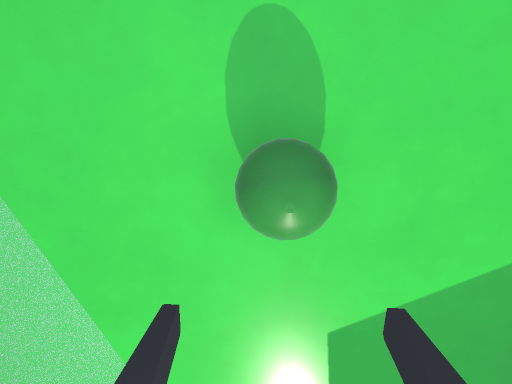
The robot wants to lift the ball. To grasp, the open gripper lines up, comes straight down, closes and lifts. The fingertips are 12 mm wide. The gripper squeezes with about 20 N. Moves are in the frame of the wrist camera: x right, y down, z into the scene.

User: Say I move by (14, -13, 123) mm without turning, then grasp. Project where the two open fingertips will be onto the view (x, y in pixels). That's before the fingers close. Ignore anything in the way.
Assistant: (240, 231) and (339, 233)

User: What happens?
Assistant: It slips out as the fingers close.
